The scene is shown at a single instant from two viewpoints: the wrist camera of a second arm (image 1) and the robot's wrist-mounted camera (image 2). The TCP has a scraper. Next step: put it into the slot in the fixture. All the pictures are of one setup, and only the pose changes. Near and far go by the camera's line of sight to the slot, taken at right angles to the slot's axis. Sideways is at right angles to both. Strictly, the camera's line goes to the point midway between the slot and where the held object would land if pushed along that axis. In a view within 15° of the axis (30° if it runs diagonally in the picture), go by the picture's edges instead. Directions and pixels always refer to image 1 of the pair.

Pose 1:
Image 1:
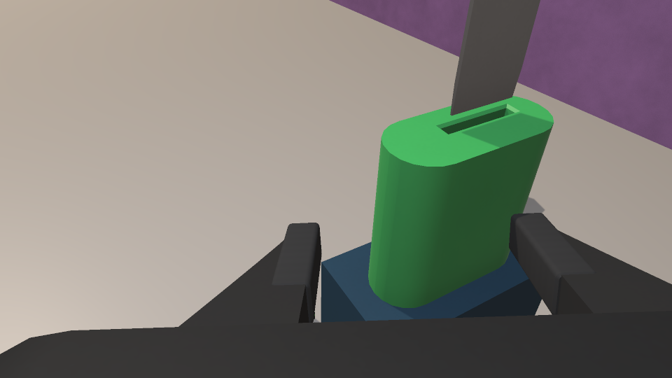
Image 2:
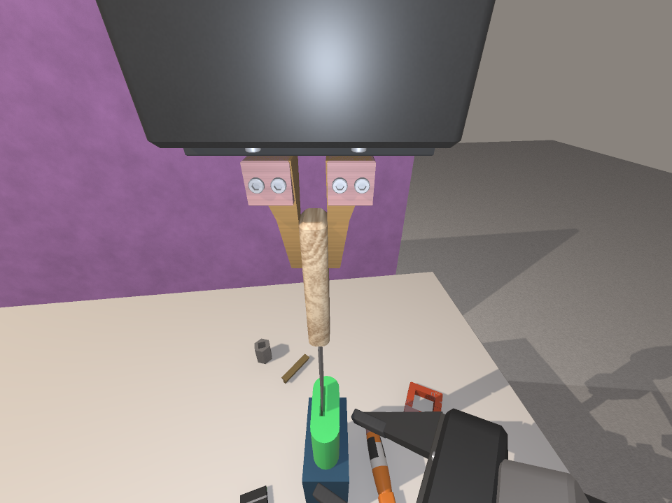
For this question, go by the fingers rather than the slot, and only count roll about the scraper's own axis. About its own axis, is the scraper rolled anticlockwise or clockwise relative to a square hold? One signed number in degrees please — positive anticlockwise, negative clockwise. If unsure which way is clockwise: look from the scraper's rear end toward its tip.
0.0
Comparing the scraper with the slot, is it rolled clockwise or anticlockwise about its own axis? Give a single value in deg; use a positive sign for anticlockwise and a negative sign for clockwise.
0.0
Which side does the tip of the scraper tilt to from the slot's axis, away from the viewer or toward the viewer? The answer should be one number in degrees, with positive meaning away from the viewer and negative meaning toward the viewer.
0.0

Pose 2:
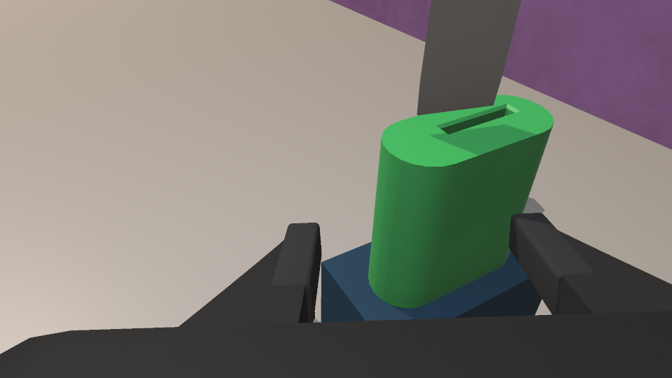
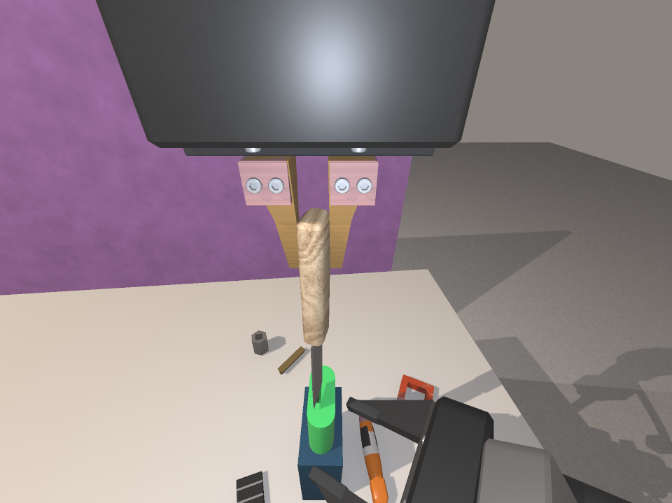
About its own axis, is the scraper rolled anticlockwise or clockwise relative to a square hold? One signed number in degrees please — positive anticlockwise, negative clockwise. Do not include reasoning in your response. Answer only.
-13.8
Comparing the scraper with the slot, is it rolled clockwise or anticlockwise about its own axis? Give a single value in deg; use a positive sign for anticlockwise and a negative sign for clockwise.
-13.8
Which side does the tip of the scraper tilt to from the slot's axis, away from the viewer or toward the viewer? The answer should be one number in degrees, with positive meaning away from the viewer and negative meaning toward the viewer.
0.0

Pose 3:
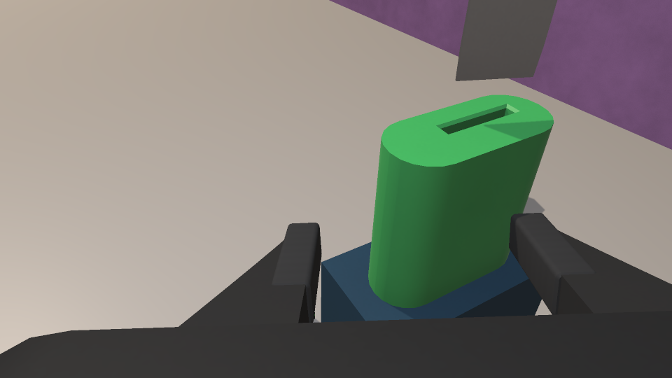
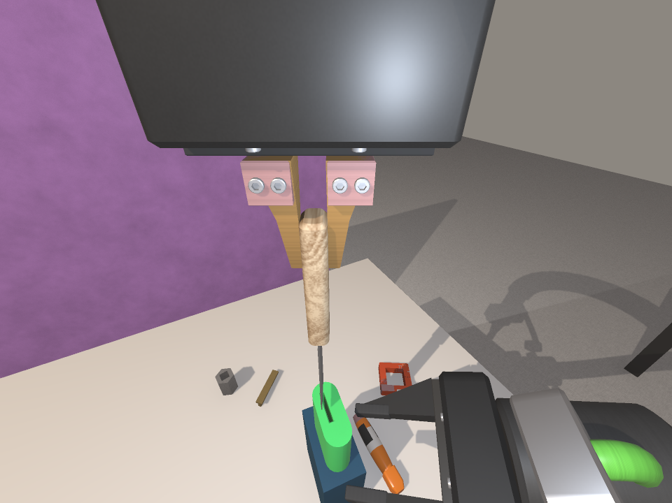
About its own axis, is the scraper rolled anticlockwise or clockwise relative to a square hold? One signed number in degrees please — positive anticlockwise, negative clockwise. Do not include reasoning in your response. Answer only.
0.0
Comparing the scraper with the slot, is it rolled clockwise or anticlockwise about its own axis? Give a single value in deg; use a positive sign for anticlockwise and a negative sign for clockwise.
-20.7
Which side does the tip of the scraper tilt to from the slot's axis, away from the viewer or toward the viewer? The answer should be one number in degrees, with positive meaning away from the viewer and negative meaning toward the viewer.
0.0

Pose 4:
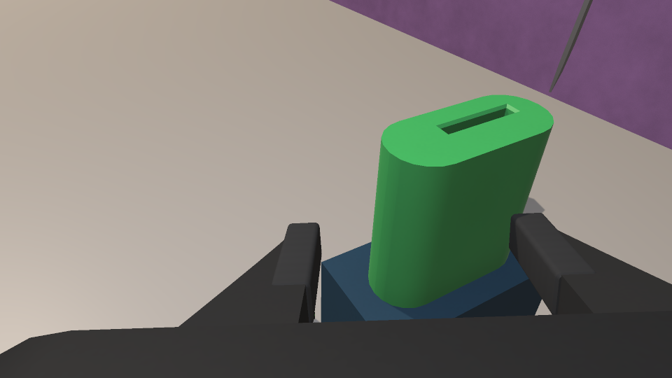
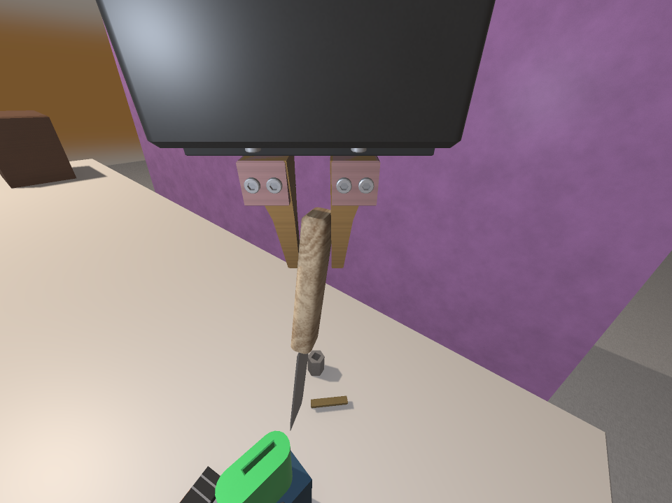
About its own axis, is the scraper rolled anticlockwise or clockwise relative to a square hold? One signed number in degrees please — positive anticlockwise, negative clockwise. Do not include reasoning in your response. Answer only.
-14.8
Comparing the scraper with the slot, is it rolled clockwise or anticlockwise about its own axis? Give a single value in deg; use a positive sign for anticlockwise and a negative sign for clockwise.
29.6
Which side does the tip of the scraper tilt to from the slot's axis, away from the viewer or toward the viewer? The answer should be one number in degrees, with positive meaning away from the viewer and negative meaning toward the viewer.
-4.8
